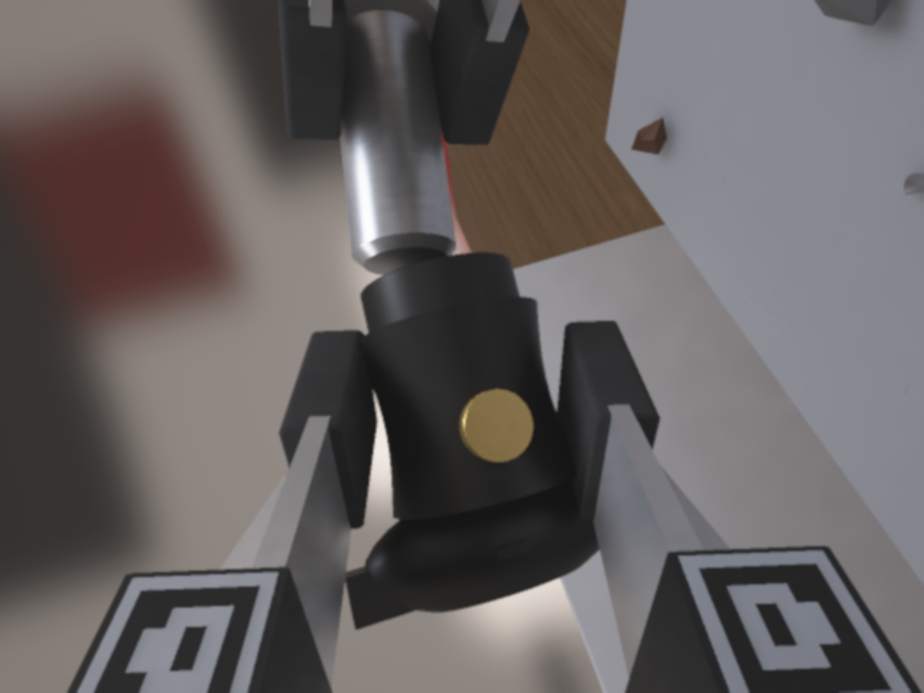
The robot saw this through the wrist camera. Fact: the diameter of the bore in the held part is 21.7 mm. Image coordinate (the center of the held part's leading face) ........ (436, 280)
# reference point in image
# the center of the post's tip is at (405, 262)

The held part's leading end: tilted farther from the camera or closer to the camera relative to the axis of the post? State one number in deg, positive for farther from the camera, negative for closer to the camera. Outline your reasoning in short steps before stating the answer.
If it were straight, the held part would be seen about 73° from end-on
It's seen about 76° from end-on
Its rear end leans 76 - 73 = 3° farther from the camera, so its leading end points closer to the camera
Final answer: -3

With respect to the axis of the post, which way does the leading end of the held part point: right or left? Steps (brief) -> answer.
Leading end at (436, 280)
50 mm back along its center line: (496, 531)
If it were straight, that would be at (468, 538)
The difference has a component of 29.5 px right
At about 5.34 px/mm, that's 29.5 / 5.34 = 5.5 mm
Its rear end leans asin(5.5 / 50) = 6° that way, so its leading end points left
Final answer: left

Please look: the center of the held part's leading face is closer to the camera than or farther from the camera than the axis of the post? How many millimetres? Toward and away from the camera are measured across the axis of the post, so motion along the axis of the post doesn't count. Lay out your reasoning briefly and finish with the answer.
Leading end at (436, 280), post at (405, 262)
Gap along the axis ≈ 3.5 mm
Pushed straight on, it lands at (433, 263)
Its miss has a component of 4.1 px farther from the camera
Scale that way ≈ 1.62 px/mm
Offset = 4.1 / 1.62 = 2.5 mm
Final answer: farther, 2.5 mm

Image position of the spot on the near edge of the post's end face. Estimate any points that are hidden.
(403, 247)

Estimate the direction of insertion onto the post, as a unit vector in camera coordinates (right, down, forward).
[-0.13, -0.98, 0.17]

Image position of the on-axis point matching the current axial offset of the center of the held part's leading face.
(407, 279)

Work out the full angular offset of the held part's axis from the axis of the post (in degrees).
7 degrees
